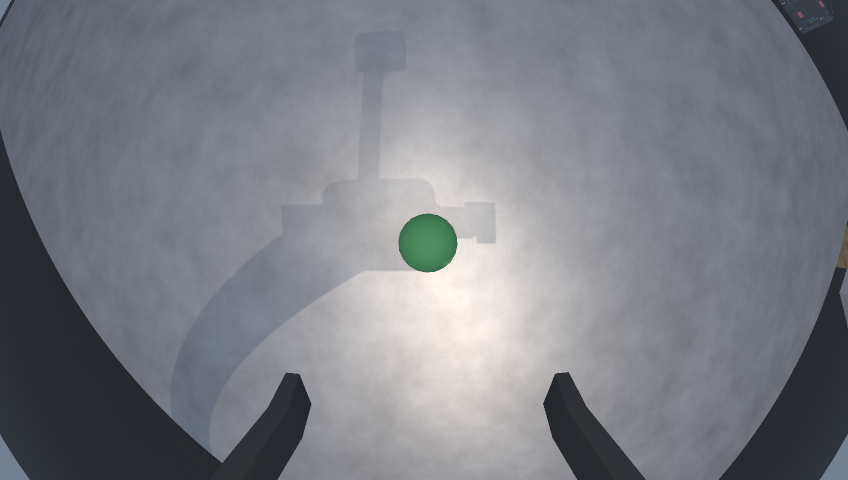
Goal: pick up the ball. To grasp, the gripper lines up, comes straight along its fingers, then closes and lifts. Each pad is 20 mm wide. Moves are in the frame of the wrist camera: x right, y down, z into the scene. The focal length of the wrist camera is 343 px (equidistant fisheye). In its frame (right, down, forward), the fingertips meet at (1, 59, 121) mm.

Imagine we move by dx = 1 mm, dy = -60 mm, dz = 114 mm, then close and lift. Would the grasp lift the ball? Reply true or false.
false

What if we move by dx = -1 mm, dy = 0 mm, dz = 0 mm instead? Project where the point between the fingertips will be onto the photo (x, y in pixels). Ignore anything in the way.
(425, 396)

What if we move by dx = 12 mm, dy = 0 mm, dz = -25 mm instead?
(464, 428)
